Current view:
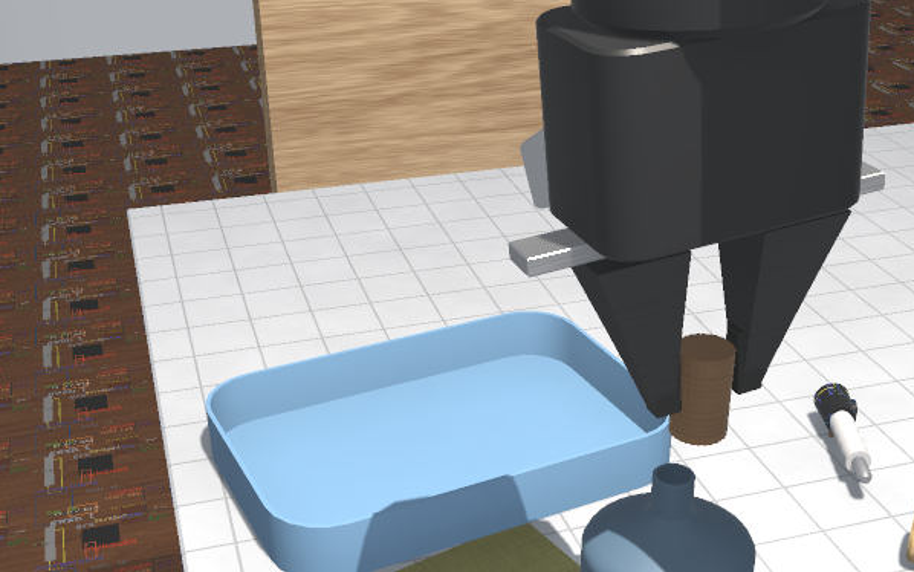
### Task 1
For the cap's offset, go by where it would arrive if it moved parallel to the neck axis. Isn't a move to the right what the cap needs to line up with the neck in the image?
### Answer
No
